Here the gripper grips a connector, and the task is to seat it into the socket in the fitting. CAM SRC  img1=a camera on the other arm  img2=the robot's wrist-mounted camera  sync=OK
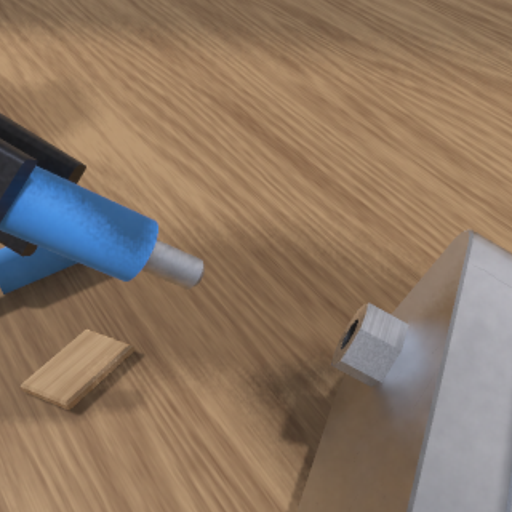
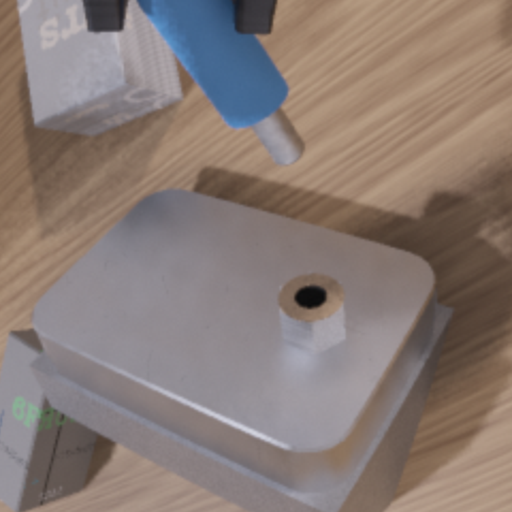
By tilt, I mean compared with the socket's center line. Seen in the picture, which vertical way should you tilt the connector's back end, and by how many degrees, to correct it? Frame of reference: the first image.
Up, 4°

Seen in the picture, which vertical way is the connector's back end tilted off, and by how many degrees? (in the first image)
Down, 4°

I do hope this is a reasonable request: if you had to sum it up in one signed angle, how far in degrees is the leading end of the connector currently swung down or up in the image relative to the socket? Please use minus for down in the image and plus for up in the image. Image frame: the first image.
+4°

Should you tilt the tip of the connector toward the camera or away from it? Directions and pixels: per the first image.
toward

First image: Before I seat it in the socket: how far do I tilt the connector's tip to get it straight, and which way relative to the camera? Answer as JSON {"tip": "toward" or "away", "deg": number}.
{"tip": "toward", "deg": 21}

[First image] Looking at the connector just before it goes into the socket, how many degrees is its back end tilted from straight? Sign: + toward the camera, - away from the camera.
+21°

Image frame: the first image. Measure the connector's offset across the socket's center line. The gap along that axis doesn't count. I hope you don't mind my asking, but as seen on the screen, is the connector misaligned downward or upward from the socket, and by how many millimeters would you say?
Downward, 3.5 mm

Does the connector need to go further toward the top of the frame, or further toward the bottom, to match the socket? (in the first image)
Further toward the top
